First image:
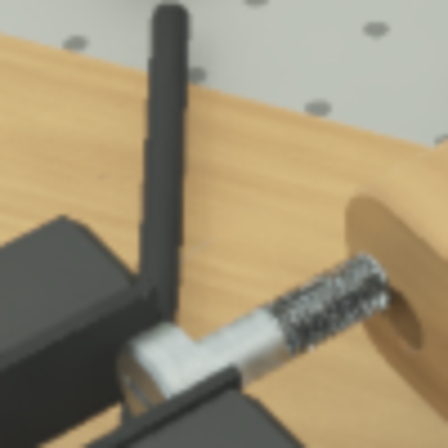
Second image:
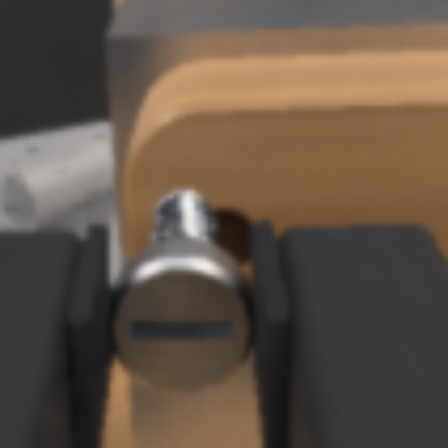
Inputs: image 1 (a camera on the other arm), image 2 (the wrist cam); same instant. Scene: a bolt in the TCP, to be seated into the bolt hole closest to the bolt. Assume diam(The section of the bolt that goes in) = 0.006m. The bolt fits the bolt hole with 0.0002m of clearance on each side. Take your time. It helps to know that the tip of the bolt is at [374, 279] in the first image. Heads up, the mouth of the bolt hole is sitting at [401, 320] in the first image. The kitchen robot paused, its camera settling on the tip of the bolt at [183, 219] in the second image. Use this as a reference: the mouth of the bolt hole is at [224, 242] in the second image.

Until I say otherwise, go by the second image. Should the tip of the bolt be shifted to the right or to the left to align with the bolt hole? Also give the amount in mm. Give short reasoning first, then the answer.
Tip at [183, 219], bolt hole at [224, 242]
Gap along the axis ≈ 0.3 mm
Pushed straight in, it lands at [183, 218]
Its miss has a component of 42.1 px to the left
Scale that way ≈ 10.43 px/mm
Offset = 42.1 / 10.43 = 4.0 mm
Answer: Right, 4.0 mm

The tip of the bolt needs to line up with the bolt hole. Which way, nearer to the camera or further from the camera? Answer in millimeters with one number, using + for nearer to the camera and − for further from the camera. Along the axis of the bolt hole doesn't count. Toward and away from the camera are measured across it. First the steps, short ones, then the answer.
The second image: tip at [183, 219], bolt hole at [224, 242]
The first image: tip at [374, 279], bolt hole at [401, 320]
Let g be the gap along the axis, d the offset away from the second image's camera, and s the offset to the right in the second image
s ≈ -4.0 mm
In the second image it looks -2.0 mm out along the axis: 0.36 g + 0.93 d + 0.04 s = -2.0
In the first image it looks 0.4 mm out along the axis: 0.91 g + 0.34 d - 0.22 s = 0.4
Solving: g = 0.2 mm, d = -2.1 mm
Answer: -2.1

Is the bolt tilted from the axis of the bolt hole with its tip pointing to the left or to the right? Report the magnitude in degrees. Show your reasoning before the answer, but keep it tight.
Tip at [183, 219]
20 mm back along its center line: [182, 302]
If it were straight, that would be at [173, 306]
The difference has a component of 8.7 px to the right
At about 12.48 px/mm, that's 8.7 / 12.48 = 0.7 mm
Its rear end leans asin(0.7 / 20) = 2° that way, so its tip points to the left
Answer: Left, 2 deg

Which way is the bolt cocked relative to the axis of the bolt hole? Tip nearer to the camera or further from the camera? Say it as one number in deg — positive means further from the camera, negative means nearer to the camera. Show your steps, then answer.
Tip at [183, 219]
20 mm back along its center line: [182, 302]
If it were straight, that would be at [173, 306]
The difference has a component of 4.2 px nearer to the camera
At about 11.53 px/mm, that's 4.2 / 11.53 = 0.4 mm
Its rear end leans asin(0.4 / 20) = 1° that way, so its tip points further from the camera
Answer: 1
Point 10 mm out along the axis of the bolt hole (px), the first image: [313, 367]
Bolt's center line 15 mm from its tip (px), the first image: [243, 351]
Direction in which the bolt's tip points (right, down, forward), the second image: [0.00, -0.24, 0.97]
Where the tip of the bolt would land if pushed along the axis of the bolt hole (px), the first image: [376, 278]
